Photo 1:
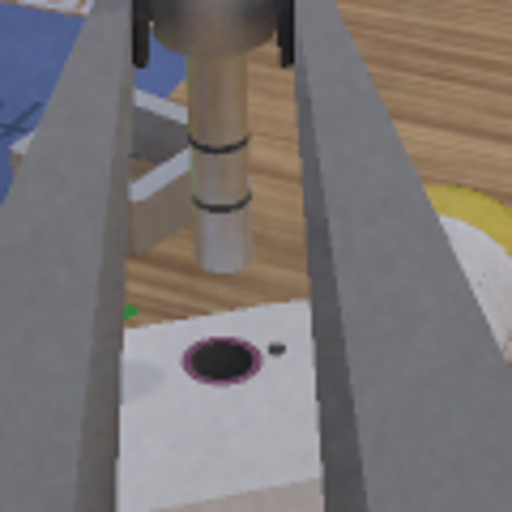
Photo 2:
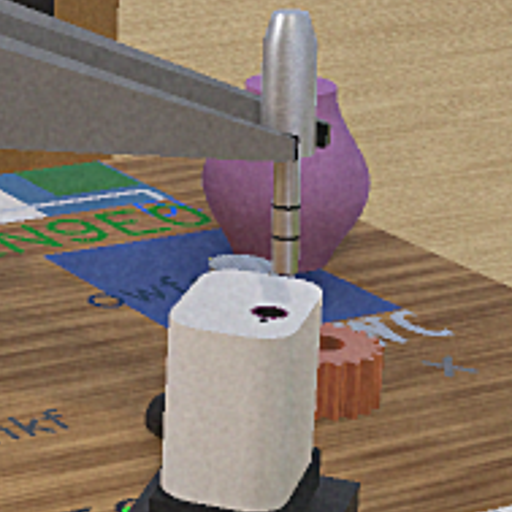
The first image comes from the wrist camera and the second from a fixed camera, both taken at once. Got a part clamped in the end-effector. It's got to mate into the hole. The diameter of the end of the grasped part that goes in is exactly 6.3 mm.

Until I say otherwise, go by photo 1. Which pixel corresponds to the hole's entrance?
(222, 360)

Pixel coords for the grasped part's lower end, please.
(224, 262)

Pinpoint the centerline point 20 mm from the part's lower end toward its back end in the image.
(217, 109)

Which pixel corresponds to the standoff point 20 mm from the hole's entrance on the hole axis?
(220, 209)

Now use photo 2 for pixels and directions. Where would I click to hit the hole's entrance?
(269, 312)

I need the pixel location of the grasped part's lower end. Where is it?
(284, 274)

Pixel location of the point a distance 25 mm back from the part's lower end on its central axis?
(287, 172)

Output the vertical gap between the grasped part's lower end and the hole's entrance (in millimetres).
11

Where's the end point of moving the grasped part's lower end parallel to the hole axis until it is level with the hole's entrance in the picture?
(282, 316)

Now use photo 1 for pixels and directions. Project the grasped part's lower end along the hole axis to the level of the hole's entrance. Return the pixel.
(225, 341)

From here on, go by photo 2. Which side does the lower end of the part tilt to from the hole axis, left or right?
Right

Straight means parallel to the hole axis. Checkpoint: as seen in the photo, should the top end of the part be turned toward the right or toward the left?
right

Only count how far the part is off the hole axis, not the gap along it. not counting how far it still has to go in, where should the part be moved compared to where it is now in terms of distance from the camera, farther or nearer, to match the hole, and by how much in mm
farther, 2 mm

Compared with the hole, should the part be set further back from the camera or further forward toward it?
Further back

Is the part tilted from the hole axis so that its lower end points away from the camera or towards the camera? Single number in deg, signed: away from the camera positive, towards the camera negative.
-3
